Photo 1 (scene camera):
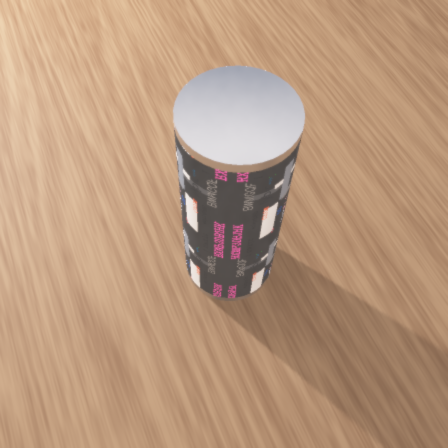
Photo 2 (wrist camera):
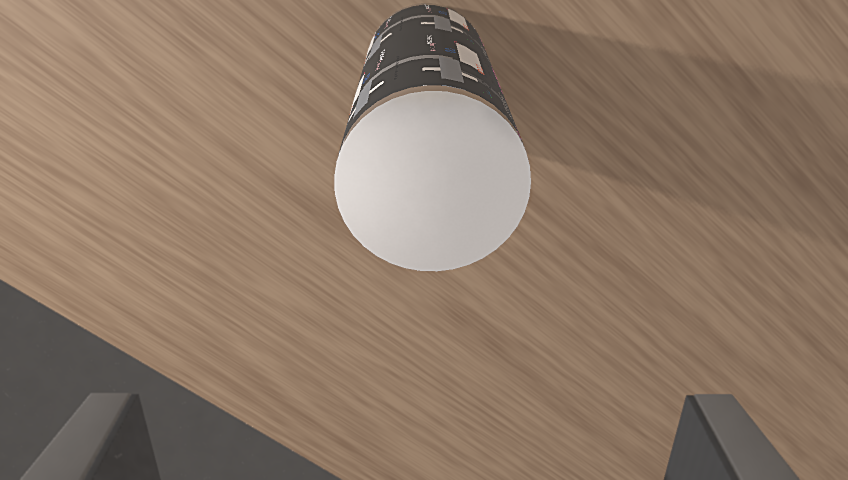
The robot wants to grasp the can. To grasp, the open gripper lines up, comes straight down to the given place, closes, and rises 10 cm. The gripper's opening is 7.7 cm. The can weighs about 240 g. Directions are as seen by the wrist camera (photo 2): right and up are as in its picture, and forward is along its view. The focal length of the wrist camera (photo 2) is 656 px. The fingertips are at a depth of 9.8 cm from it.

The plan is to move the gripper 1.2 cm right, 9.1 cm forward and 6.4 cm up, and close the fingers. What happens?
It's held firmly, and lifts cleanly.

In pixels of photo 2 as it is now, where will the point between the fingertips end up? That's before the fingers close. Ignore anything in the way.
[458, 128]

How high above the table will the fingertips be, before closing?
11.5 cm
